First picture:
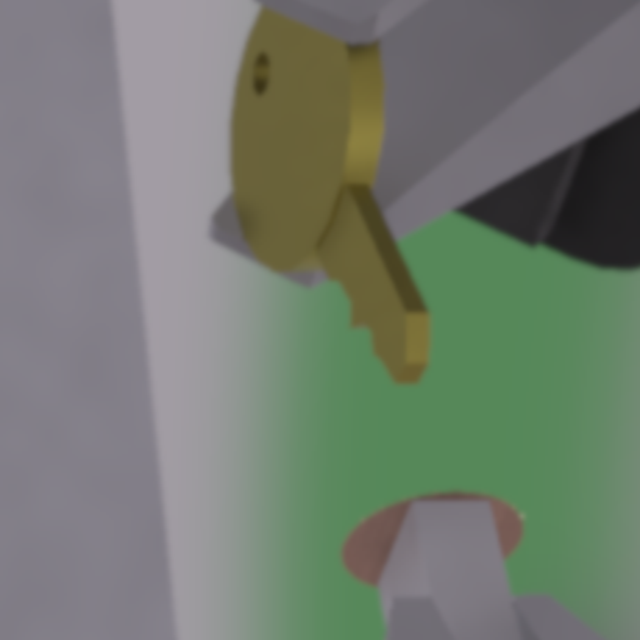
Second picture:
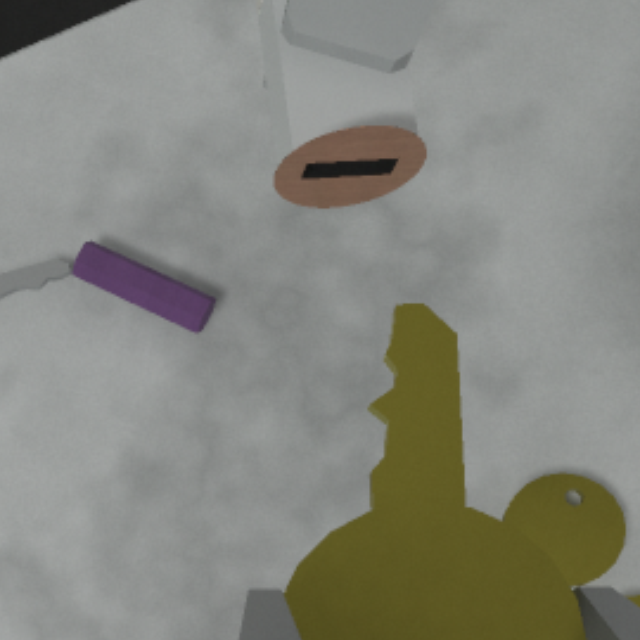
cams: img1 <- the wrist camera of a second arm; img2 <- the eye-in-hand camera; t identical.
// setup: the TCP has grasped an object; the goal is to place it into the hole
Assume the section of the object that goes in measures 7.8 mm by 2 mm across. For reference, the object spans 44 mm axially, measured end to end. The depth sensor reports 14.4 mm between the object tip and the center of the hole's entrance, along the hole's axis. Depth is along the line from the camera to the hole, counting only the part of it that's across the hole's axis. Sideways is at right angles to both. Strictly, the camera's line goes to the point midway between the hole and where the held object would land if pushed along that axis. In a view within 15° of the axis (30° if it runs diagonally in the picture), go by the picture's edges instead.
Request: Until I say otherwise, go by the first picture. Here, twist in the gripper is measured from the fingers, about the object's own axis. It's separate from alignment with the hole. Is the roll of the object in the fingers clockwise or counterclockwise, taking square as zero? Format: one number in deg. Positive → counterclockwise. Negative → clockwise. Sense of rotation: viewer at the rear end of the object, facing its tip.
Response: +9
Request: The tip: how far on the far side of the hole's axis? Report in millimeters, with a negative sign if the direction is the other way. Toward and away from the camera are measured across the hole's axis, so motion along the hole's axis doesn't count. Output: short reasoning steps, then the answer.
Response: The first picture: tip at [411, 373], hole at [431, 543]
The second picture: tip at [408, 307], hole at [349, 168]
Let g be the gap along the axis, d the offset away from the first picture's camera, and s the offset to the right in the first picture
s ≈ 1.2 mm
In the first picture it looks 13.9 mm out along the axis: 0.84 g - 0.54 d = 13.9
In the second picture it looks 3.2 mm across the axis (right is positive): -0.78 d + 0.62 s = 3.2
Solving: g = 14.5 mm, d = -3.1 mm
Answer: -3.1
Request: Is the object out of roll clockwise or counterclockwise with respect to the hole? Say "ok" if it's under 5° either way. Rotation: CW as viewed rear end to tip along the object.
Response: counterclockwise
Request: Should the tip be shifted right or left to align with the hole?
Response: left
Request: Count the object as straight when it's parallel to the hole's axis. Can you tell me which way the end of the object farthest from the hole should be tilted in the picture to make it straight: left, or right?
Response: Right
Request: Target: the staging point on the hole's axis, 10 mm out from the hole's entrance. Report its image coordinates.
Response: [410, 442]
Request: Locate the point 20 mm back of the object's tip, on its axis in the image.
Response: [337, 208]
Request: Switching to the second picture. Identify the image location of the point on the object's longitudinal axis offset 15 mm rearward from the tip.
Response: [415, 471]
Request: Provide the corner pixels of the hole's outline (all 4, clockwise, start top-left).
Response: [306, 162], [398, 157], [390, 173], [300, 179]
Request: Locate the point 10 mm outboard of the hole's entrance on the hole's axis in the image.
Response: [363, 265]
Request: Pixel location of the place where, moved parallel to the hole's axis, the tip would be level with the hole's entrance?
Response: [385, 166]
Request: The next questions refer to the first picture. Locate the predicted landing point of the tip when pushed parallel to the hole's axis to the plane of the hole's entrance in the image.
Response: [442, 518]
